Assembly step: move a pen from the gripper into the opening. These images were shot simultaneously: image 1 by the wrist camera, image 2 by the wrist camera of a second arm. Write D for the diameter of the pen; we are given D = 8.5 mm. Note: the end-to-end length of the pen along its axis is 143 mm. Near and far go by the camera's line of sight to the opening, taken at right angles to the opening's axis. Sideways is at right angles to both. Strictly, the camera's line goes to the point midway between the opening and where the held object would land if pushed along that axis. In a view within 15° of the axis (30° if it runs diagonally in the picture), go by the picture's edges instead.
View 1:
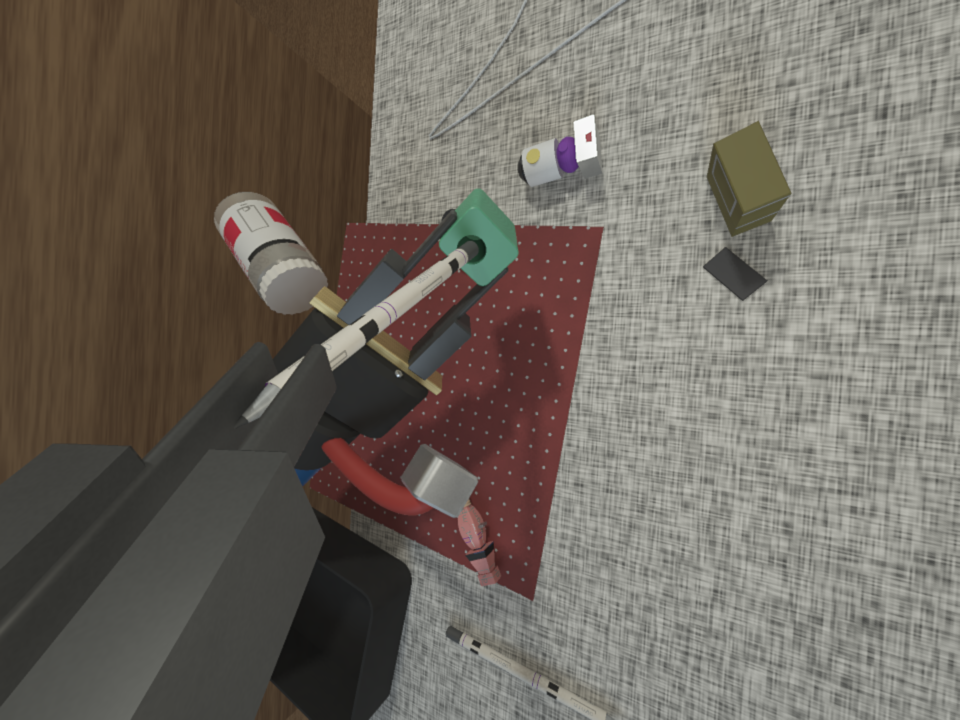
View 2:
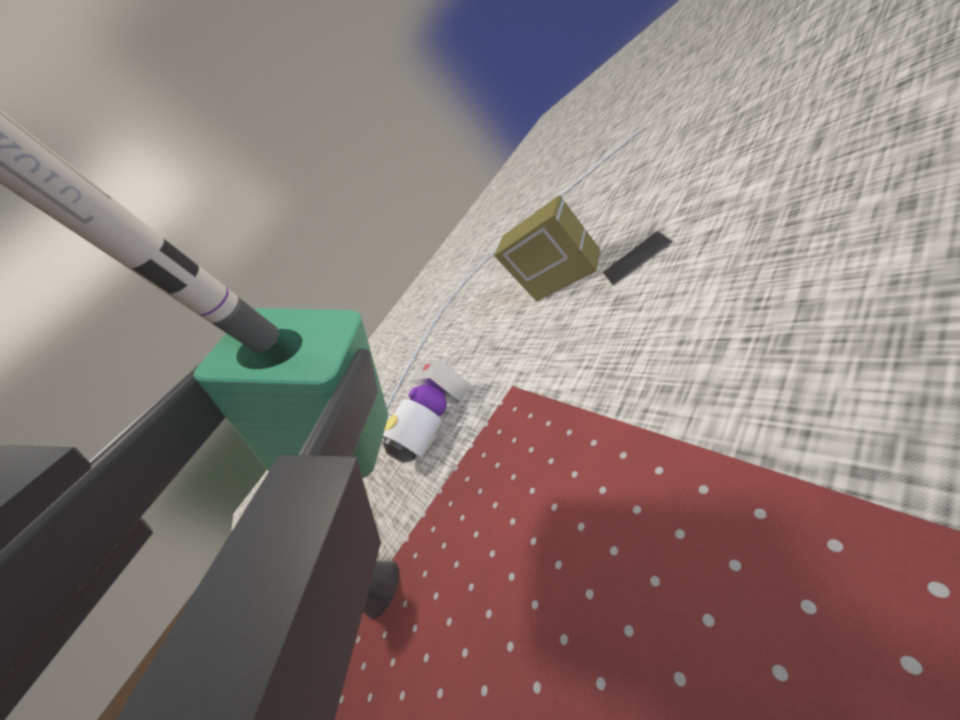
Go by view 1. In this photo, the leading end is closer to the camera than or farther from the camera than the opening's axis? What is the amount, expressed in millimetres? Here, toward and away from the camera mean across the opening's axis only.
Closer, 2 mm
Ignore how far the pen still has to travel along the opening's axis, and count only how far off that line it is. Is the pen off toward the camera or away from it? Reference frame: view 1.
toward
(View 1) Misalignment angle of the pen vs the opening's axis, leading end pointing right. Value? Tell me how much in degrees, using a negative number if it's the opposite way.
21.3
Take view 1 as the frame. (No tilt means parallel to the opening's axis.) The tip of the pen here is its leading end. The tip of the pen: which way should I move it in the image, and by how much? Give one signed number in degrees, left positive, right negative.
21.3°
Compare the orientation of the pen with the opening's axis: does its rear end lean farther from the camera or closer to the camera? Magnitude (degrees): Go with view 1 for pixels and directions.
Farther, 4.2 degrees
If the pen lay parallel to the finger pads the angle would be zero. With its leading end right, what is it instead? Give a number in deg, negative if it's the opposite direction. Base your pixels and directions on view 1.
21.7
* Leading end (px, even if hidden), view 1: [472, 248]
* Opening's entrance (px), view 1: [471, 250]
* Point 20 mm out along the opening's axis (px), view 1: [469, 263]
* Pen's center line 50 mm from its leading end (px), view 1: [424, 284]
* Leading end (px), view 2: [267, 340]
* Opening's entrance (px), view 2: [270, 347]
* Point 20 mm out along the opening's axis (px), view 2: [235, 282]
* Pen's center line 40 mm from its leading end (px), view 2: [97, 217]
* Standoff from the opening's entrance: 1 mm
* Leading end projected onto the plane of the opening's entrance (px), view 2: [269, 344]
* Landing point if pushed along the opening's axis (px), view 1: [472, 247]
